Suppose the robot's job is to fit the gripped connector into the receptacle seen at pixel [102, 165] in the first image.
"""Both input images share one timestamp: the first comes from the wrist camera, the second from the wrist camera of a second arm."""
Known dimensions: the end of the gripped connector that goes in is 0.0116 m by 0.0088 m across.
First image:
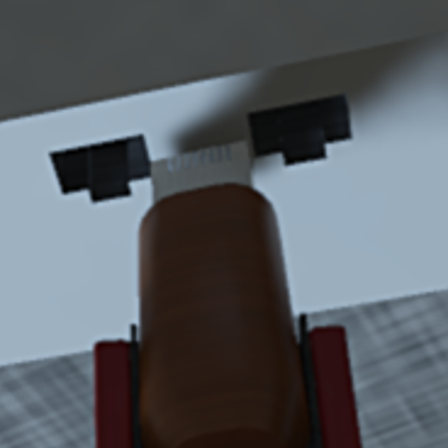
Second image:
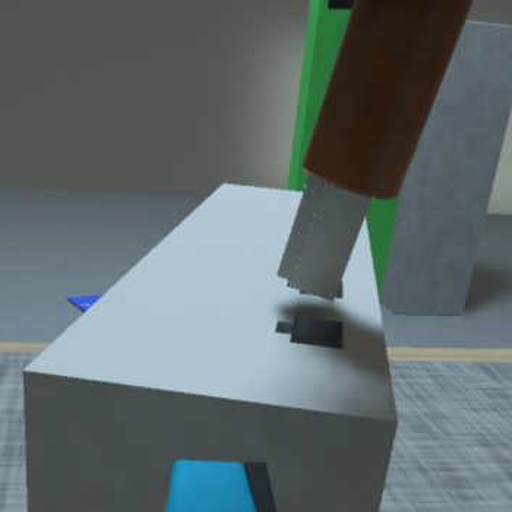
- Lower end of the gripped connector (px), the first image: [203, 173]
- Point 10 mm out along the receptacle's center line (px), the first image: [102, 219]
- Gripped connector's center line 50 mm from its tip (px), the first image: [224, 427]
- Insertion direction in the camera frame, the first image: [0.00, -0.78, 0.63]
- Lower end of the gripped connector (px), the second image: [312, 283]
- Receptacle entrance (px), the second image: [321, 286]
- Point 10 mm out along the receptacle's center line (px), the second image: [331, 224]
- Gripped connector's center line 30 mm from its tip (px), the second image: [389, 65]
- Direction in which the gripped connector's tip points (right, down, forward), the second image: [-0.26, 0.84, 0.48]
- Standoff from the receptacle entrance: 0.003 m
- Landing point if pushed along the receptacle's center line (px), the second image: [309, 305]
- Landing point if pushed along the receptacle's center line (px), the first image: [202, 155]
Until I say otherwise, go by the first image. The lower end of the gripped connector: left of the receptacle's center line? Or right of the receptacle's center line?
Right
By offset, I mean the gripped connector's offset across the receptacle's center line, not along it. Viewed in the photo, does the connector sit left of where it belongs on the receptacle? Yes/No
No
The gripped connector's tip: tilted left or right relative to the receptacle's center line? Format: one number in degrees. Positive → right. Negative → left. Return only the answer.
0
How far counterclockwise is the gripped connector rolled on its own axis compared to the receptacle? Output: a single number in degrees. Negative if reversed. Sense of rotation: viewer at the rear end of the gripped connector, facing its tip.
+1
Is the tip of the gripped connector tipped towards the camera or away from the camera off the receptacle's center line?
Away
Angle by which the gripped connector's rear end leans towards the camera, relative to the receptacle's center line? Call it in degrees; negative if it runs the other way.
+11
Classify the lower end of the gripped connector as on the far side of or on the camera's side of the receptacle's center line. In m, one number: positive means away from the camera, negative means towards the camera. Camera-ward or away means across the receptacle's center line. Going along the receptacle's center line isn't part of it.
0.000
